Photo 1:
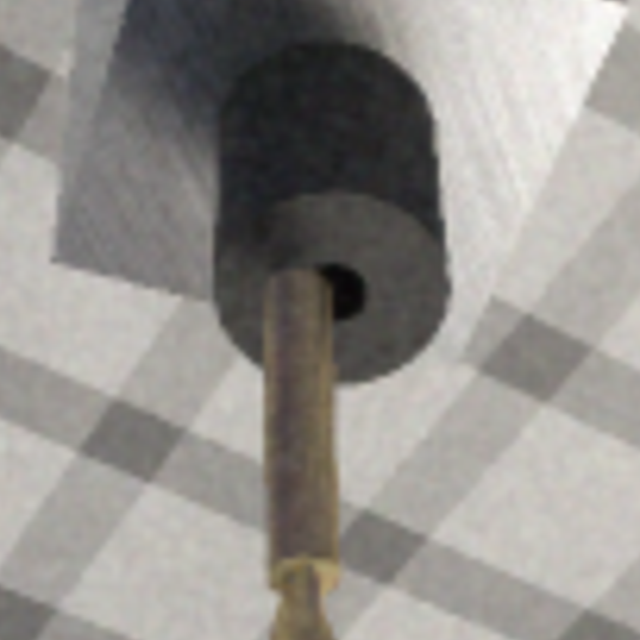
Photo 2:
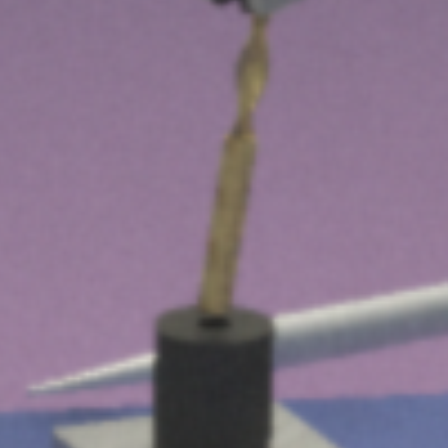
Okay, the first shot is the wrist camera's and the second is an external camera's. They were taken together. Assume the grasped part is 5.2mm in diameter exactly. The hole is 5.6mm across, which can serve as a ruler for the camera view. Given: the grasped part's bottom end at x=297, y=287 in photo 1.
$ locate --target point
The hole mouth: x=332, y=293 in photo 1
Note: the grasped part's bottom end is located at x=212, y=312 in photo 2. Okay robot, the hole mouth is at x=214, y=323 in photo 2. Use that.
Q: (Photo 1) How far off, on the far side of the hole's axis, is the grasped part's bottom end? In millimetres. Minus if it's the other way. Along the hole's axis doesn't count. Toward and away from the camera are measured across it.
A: -2.9

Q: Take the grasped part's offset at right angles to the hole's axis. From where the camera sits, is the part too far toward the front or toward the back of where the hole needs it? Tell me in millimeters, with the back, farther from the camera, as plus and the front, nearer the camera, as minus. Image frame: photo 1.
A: -2.9 mm

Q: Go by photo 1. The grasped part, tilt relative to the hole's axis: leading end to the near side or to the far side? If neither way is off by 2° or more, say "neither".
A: near side

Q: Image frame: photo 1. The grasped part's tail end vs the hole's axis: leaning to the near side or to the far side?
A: far side

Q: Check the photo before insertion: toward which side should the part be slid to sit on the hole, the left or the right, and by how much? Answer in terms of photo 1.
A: The right, 2.7 mm

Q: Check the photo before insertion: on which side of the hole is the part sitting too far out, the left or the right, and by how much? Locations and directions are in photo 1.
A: The left, 2.7 mm
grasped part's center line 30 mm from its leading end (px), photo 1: x=304, y=616
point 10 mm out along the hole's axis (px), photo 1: x=335, y=375
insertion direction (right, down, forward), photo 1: [-0.02, -0.75, 0.66]
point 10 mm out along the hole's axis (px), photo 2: x=215, y=260
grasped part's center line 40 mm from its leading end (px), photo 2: x=255, y=52
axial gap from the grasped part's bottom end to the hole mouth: 3.0 mm
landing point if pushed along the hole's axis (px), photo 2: x=212, y=331
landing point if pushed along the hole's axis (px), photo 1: x=296, y=263

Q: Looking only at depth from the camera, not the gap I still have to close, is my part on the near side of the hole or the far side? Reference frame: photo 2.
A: It's on the near side.

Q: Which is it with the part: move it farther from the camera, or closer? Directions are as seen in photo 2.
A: Move it farther from the camera, 4.0 mm.
